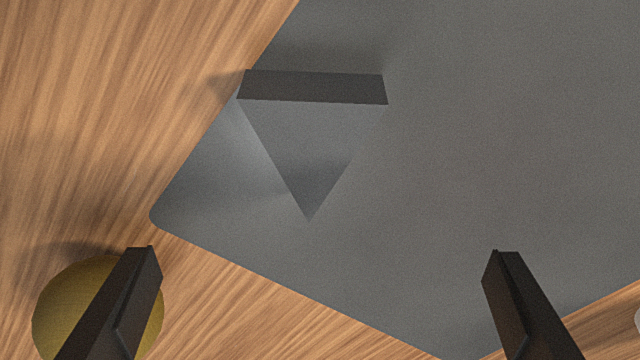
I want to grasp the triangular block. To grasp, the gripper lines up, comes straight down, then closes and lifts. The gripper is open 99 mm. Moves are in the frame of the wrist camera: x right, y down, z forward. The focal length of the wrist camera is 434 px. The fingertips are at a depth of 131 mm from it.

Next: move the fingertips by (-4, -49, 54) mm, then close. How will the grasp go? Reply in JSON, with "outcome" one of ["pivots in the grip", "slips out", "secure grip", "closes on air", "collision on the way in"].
{"outcome": "secure grip"}

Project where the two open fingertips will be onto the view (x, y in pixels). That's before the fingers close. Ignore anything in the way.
(196, 123) and (428, 125)

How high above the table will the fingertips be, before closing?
7 mm
